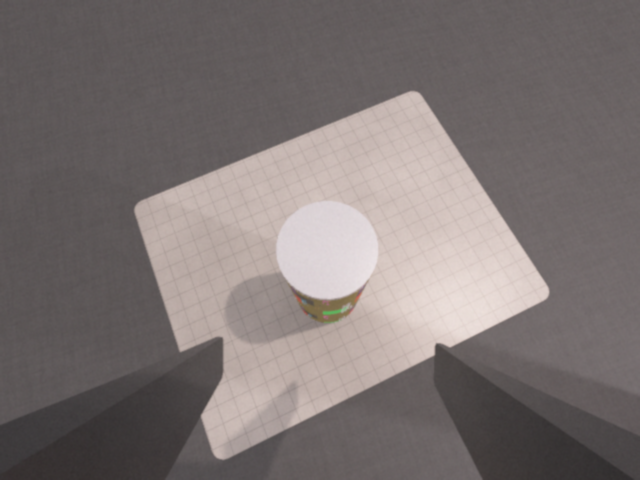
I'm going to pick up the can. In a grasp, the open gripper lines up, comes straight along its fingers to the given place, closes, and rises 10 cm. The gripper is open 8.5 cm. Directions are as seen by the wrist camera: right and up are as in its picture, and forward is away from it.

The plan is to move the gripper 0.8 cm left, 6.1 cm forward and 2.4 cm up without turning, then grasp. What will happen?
It's held firmly, and lifts cleanly.
